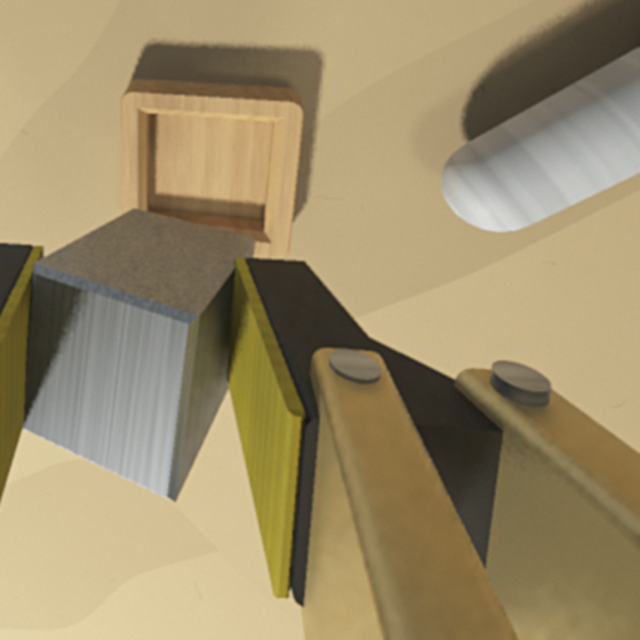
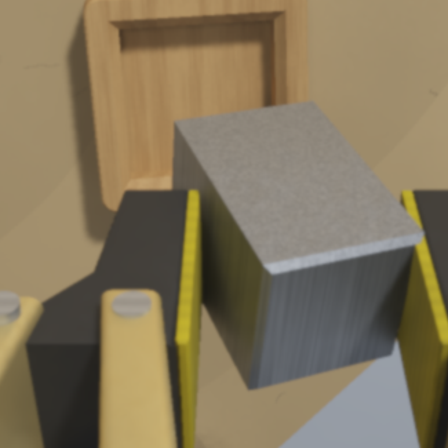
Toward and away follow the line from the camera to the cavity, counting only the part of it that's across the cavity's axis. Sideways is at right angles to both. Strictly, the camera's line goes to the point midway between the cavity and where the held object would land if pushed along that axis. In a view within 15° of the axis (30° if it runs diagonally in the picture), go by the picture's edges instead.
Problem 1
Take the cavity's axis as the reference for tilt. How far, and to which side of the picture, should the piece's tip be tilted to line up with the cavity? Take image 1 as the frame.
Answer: 14° to the left

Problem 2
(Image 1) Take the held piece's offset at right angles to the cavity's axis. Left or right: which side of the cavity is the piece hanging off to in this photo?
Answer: left

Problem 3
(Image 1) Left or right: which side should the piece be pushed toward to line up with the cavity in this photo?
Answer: right

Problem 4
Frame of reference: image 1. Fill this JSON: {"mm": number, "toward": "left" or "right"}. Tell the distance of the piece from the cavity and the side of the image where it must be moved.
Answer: {"mm": 1, "toward": "right"}

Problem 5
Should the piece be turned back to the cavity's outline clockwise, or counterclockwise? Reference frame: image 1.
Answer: counterclockwise

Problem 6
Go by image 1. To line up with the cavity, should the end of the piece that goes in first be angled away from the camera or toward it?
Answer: toward

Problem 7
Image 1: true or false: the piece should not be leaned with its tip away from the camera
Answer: true
